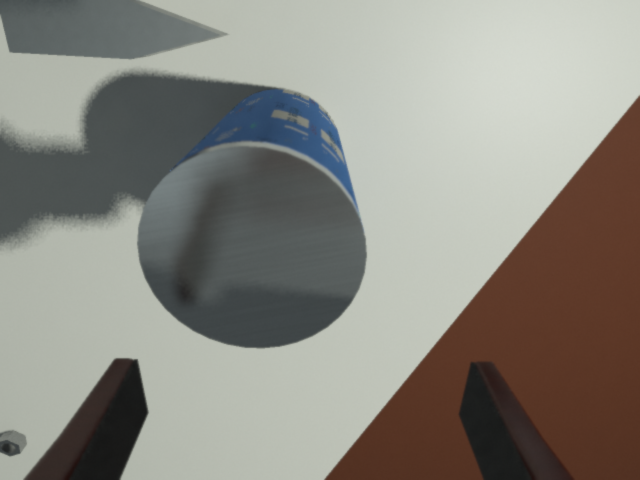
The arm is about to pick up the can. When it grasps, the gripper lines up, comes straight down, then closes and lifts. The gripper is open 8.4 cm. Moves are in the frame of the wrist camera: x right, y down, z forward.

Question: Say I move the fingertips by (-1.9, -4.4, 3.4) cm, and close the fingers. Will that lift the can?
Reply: Yes.
